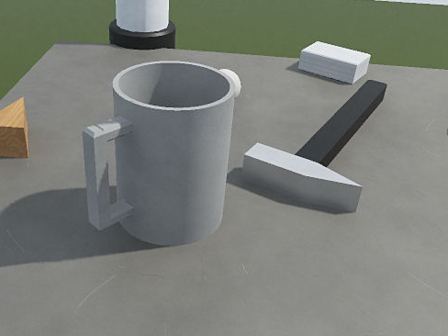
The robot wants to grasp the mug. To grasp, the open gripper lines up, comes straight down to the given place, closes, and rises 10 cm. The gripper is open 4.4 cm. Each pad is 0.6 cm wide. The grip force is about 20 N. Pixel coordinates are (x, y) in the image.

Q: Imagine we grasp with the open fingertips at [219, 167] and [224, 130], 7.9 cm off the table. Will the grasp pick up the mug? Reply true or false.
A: false
